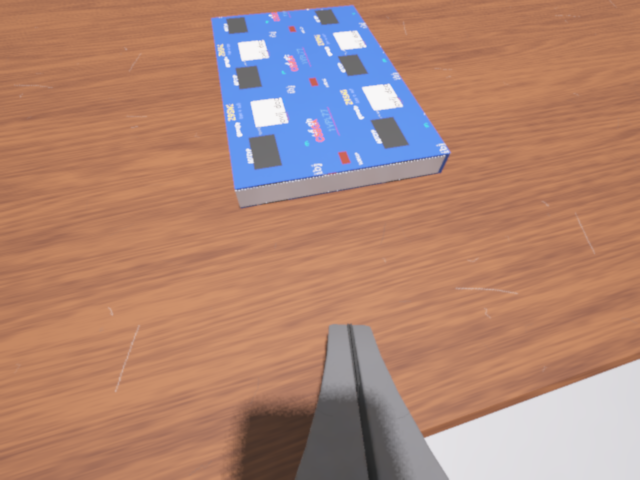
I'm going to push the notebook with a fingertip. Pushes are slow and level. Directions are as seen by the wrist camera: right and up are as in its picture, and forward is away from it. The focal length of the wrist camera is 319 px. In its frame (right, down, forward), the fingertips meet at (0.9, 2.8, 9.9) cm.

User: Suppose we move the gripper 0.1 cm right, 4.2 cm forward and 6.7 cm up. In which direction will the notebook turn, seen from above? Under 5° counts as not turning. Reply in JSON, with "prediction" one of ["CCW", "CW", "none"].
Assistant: {"prediction": "none"}
